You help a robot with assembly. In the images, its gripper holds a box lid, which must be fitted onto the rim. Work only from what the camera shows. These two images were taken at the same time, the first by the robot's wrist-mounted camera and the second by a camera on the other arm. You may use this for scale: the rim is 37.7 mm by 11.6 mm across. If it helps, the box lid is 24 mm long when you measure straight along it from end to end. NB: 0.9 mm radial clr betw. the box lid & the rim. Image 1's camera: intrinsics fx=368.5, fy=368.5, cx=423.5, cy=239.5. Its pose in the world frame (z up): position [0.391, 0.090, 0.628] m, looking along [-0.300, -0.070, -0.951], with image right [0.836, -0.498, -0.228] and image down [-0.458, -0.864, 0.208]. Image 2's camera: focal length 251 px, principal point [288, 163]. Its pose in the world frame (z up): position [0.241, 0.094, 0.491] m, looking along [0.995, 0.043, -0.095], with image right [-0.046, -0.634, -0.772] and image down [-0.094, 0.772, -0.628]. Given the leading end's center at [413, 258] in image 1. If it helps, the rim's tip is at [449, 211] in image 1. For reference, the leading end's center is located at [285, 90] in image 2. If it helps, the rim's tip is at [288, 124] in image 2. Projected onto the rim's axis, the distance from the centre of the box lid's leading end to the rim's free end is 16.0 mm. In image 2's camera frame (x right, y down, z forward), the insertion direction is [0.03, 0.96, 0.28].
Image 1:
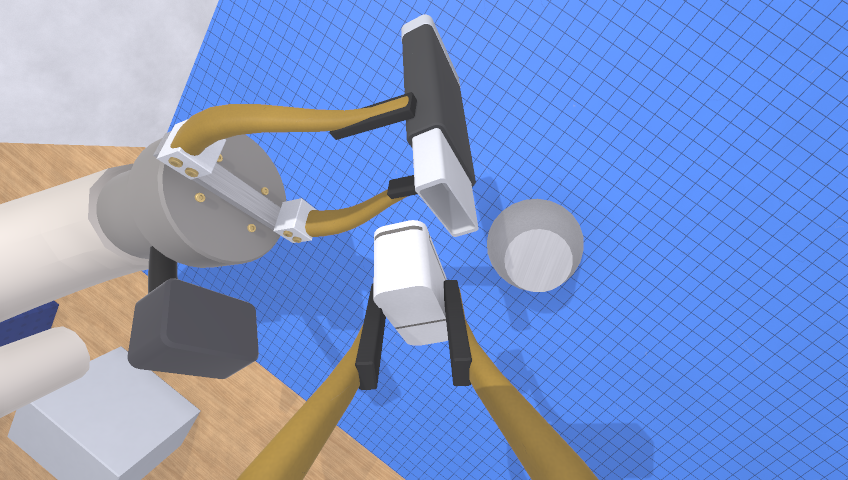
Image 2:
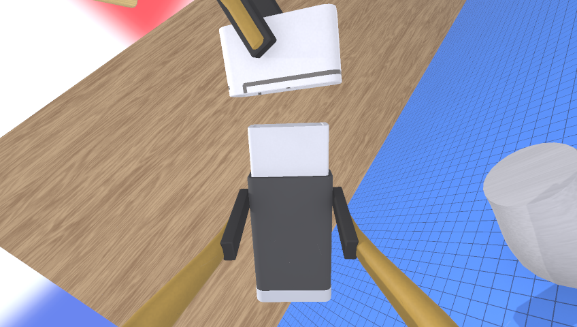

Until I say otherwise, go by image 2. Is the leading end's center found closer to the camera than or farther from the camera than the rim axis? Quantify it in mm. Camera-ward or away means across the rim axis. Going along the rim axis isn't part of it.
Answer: closer, 15.8 mm

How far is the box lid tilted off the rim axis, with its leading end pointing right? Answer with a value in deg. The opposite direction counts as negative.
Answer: +5

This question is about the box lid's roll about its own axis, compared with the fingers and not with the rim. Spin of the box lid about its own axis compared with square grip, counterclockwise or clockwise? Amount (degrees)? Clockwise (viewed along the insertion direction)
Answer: counterclockwise, 12°

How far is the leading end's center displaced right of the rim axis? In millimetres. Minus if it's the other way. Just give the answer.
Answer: -0.7

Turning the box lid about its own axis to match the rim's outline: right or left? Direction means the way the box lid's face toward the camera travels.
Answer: right

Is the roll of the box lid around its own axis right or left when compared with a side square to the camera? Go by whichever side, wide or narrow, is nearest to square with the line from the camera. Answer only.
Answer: left

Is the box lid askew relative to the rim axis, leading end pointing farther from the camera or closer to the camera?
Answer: closer

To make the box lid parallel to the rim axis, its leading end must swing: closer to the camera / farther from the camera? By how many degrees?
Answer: farther, 4°

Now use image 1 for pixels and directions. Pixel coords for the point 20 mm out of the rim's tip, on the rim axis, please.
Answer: [454, 257]

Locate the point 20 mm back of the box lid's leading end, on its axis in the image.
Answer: [417, 307]

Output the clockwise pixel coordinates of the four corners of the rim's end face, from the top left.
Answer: [413, 188], [444, 177], [479, 230], [453, 237]

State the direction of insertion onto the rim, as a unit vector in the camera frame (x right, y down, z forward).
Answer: [-0.06, -0.85, 0.52]

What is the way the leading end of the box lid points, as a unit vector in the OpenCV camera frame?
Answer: [-0.07, -0.80, 0.60]

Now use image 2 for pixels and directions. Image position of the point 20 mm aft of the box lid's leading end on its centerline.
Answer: [279, 35]

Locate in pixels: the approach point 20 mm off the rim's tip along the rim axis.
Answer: [286, 80]

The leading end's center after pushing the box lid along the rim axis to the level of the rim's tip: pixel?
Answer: [286, 130]

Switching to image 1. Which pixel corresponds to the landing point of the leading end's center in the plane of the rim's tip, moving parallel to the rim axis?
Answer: [412, 222]
